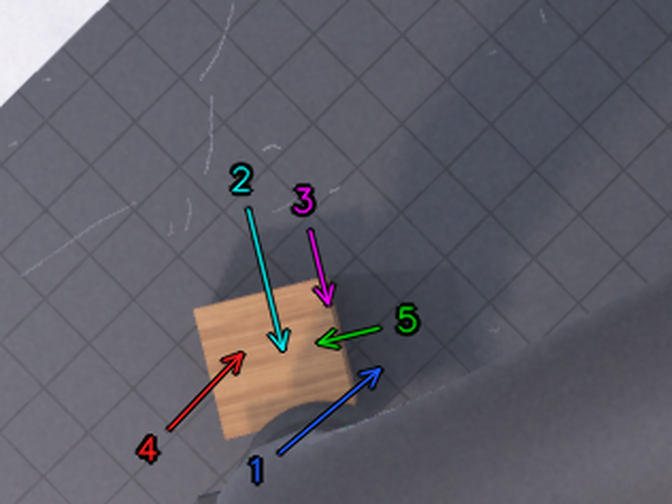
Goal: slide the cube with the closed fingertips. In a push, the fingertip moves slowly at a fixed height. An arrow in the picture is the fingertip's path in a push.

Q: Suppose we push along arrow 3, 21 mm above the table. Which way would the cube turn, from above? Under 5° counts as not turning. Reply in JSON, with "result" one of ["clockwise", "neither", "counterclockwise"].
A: {"result": "clockwise"}

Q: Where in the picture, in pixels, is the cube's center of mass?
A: (278, 353)

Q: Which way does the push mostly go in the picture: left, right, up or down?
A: down

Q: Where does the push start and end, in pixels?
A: From (310, 230) to (328, 303)
